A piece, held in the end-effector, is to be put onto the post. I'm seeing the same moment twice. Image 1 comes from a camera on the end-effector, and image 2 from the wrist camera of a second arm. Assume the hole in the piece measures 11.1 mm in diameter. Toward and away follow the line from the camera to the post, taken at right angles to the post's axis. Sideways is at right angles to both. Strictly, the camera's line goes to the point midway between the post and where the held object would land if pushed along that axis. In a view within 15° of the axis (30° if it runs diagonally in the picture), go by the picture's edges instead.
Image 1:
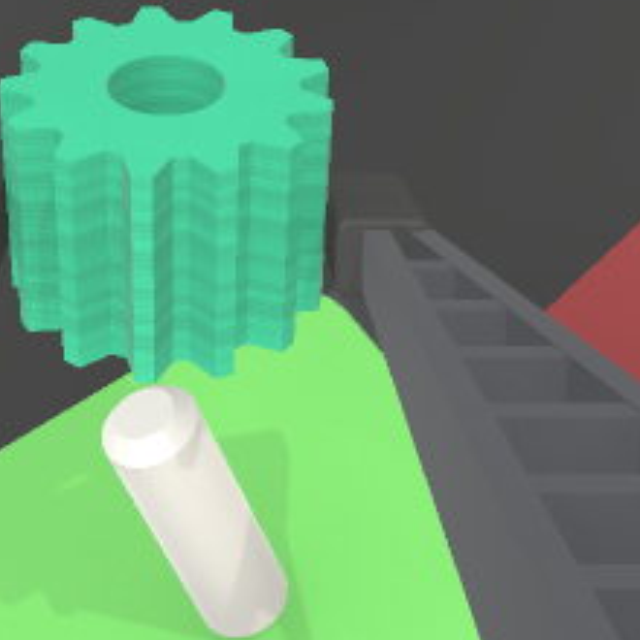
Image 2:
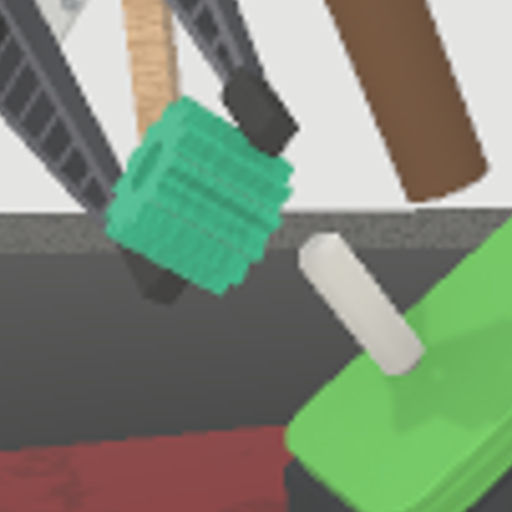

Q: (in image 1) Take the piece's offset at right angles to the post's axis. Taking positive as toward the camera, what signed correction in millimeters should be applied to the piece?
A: +3 mm
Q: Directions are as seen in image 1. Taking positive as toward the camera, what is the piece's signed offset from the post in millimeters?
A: -3 mm
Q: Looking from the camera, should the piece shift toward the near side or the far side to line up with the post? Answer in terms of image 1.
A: Near side
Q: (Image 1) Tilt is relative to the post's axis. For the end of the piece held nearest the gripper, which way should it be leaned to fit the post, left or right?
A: left
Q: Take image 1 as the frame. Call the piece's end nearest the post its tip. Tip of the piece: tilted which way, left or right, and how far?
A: 20° to the left
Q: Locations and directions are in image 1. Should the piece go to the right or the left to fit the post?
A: It should go to the left.
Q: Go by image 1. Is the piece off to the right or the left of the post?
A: It's off to the right.
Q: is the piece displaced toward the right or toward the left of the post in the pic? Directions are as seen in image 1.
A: toward the right
